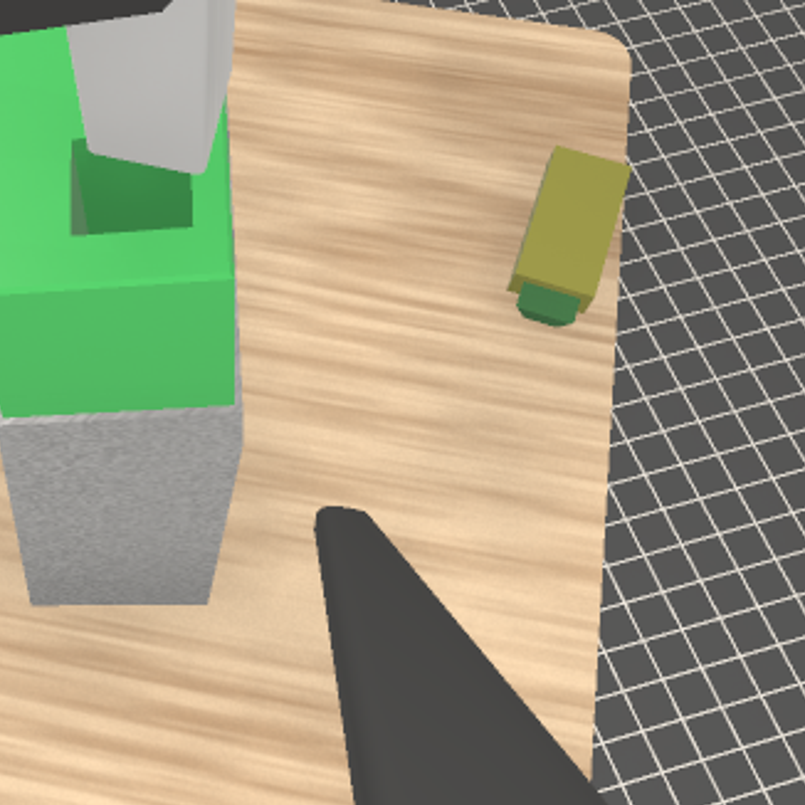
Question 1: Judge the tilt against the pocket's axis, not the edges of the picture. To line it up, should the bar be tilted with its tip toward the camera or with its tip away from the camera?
Tilt it 15° with its tip toward the camera.
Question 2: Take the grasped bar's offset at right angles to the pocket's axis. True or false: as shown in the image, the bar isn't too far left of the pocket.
True
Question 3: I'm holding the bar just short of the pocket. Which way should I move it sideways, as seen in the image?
Left.
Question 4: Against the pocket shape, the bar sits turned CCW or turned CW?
CW
